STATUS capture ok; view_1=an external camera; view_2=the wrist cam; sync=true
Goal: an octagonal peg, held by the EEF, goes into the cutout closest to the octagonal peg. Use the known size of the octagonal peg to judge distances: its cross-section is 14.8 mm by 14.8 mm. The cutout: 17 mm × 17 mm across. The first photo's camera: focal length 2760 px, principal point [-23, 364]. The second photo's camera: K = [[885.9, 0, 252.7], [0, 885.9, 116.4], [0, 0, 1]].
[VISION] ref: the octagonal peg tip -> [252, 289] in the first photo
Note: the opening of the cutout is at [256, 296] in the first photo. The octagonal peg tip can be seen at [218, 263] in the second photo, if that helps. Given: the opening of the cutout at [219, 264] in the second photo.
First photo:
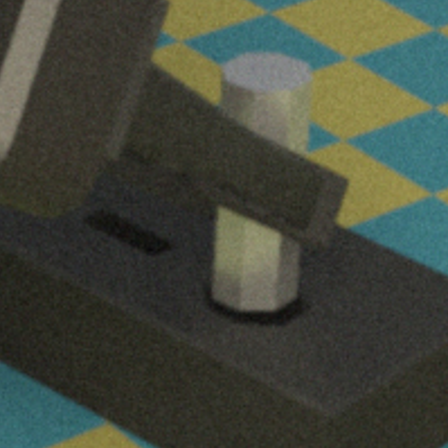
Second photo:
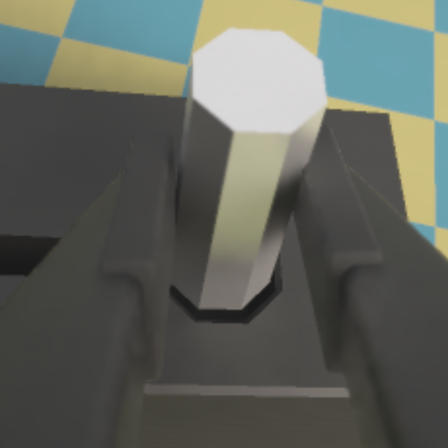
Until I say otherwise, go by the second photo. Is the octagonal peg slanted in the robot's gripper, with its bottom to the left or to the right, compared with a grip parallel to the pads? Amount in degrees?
7 degrees left
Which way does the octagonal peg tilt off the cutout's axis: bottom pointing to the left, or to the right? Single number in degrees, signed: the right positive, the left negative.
3
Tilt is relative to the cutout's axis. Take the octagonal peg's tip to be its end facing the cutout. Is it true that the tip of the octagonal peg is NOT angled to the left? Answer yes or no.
yes
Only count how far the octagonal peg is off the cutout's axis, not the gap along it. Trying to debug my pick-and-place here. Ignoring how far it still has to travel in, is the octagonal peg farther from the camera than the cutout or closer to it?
Closer
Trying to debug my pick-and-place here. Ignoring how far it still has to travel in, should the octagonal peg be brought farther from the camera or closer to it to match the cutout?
Farther
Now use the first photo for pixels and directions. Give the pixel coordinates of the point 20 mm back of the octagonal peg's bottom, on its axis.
[259, 189]
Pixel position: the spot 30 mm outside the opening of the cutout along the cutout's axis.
[272, 149]
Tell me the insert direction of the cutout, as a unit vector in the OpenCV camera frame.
[-0.04, 0.83, 0.55]
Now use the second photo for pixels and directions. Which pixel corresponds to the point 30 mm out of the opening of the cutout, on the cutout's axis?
[258, 149]
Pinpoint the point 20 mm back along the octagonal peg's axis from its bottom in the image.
[234, 189]
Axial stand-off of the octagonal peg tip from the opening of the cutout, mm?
2 mm
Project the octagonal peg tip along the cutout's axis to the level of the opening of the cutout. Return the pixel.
[216, 268]
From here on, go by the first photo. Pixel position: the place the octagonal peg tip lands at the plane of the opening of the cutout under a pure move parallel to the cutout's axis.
[251, 296]
